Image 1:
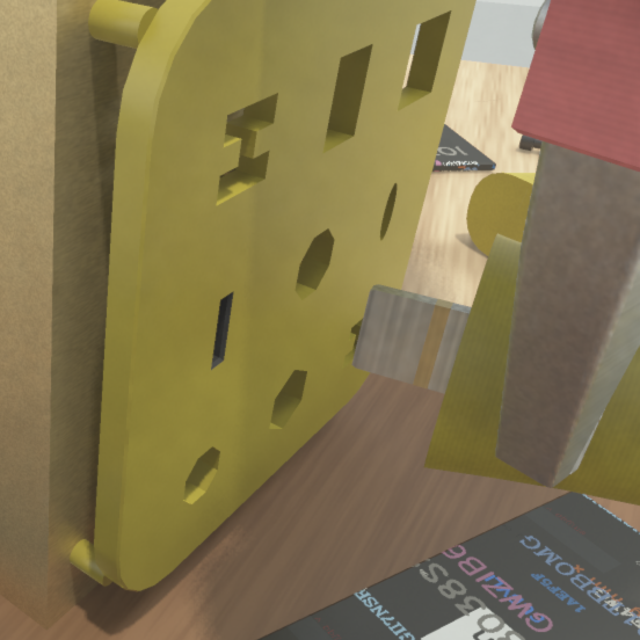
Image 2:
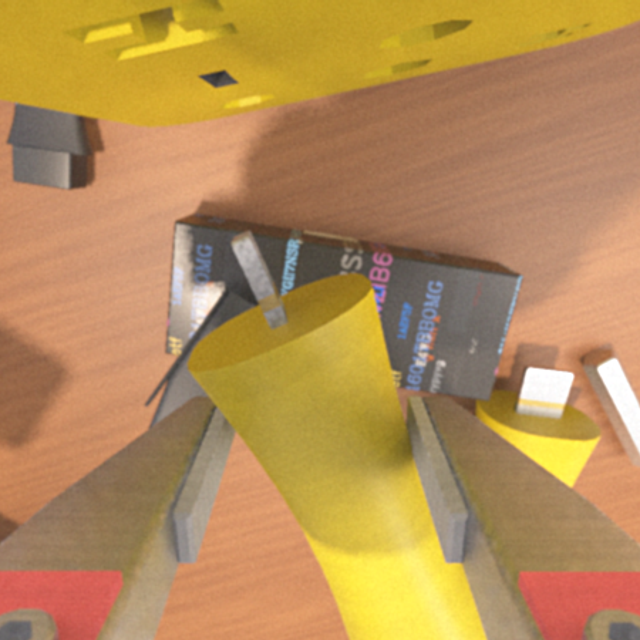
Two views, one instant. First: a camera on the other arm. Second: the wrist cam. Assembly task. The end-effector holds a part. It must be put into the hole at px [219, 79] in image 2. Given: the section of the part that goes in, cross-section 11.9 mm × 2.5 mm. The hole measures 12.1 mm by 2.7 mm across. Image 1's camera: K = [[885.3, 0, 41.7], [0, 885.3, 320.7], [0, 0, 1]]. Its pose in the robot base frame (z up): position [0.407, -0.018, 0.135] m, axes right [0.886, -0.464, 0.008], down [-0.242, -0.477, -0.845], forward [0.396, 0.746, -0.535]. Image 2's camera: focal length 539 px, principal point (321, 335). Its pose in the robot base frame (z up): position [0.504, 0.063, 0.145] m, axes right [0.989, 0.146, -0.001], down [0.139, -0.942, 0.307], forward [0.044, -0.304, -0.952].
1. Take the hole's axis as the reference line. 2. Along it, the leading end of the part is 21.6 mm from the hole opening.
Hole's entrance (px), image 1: (222, 331)
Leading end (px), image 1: (362, 325)
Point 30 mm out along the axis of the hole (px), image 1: (405, 411)
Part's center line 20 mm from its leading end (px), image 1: (521, 368)
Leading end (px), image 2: (240, 236)
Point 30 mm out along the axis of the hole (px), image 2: (265, 277)
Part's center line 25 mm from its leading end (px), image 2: (311, 388)
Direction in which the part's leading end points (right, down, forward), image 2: [-0.39, -0.88, -0.27]
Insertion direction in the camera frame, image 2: [-0.19, -0.93, -0.30]
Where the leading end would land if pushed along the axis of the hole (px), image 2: (200, 68)
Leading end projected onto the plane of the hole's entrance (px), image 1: (228, 272)
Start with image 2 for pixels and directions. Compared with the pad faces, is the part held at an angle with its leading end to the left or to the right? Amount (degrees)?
23 degrees left
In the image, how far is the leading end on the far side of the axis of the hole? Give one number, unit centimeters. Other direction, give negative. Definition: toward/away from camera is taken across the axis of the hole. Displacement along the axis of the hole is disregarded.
-1.06
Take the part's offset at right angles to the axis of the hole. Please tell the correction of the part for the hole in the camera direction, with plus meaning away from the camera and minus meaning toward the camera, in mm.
+10.6 mm
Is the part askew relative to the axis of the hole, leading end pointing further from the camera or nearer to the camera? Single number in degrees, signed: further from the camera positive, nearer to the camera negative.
3
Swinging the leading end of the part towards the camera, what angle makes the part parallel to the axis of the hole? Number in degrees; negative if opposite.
3
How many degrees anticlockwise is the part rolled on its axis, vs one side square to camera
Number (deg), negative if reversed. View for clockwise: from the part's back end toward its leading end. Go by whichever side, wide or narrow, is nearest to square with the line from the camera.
3
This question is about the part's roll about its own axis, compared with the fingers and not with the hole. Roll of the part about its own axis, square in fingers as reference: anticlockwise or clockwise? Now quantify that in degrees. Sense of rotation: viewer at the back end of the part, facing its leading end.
7 degrees clockwise
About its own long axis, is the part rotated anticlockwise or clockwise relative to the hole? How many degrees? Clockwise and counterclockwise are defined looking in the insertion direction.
7 degrees clockwise
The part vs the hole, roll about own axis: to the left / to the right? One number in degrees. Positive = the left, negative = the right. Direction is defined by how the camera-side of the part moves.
-7
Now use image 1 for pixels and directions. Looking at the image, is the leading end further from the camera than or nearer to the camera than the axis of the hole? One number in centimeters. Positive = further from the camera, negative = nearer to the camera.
-0.65
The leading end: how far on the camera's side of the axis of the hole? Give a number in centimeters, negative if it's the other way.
0.65
